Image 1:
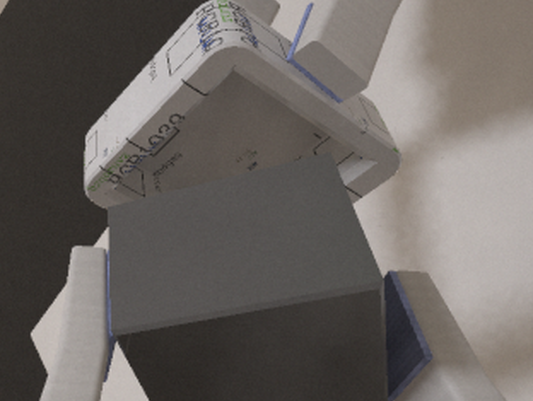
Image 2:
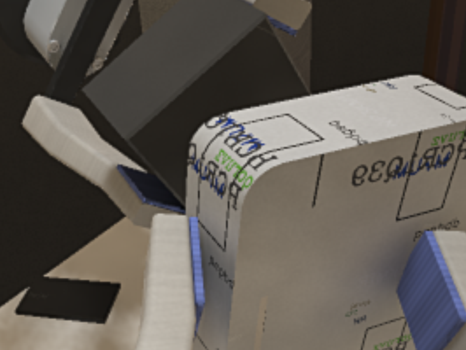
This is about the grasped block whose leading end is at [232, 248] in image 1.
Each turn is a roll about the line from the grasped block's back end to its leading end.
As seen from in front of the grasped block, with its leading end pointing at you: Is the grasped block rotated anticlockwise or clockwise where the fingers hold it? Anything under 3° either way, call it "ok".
Clockwise
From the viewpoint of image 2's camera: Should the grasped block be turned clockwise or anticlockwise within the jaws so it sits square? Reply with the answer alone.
Anticlockwise
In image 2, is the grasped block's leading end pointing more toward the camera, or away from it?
Toward
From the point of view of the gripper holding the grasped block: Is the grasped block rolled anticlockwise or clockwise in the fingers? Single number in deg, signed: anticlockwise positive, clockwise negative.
+25
